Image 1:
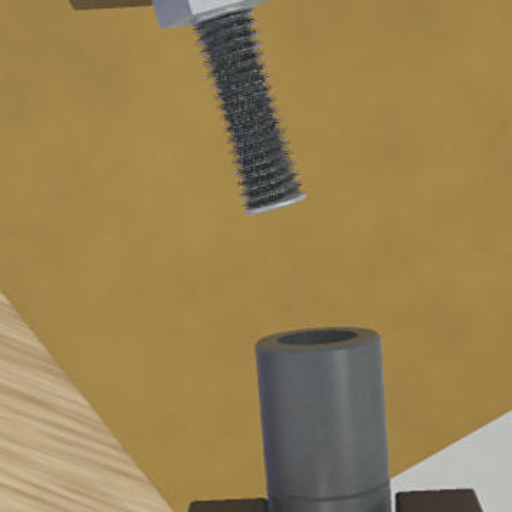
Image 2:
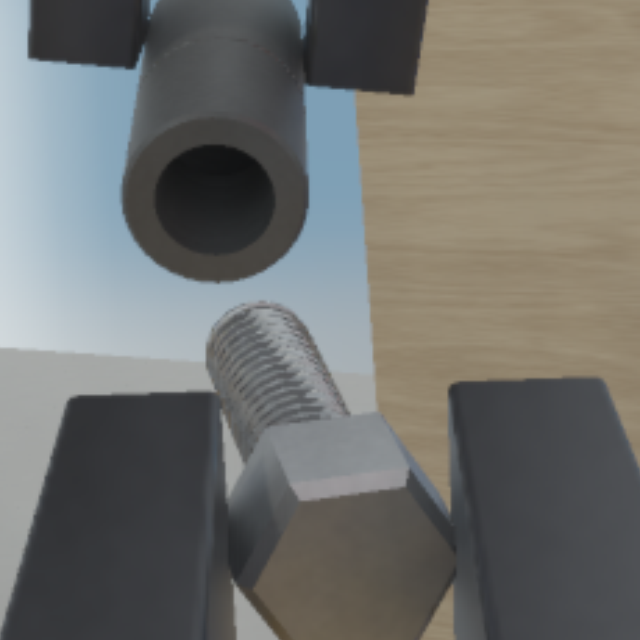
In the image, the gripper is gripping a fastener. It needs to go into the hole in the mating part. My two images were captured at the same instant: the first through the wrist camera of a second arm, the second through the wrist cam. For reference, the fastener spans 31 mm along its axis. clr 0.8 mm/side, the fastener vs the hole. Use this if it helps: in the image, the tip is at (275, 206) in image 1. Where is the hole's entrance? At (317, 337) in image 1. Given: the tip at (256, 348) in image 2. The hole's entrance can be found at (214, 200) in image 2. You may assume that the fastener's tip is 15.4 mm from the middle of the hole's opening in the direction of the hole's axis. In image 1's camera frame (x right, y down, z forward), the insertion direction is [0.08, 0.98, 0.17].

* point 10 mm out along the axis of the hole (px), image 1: (311, 252)
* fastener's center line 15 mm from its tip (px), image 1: (240, 81)
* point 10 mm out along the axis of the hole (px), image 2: (211, 254)
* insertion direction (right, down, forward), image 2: [0.05, -0.35, 0.93]
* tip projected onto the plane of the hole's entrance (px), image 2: (257, 257)
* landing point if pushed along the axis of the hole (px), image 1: (285, 333)
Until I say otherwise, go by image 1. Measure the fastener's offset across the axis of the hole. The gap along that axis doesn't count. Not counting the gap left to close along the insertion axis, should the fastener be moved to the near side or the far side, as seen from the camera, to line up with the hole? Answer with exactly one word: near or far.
near
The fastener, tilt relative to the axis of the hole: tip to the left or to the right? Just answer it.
right
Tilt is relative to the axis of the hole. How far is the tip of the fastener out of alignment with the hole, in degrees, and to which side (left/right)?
11 degrees, right
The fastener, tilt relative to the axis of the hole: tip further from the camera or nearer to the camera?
further
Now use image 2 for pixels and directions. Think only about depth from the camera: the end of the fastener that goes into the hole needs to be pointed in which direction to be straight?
Toward the camera
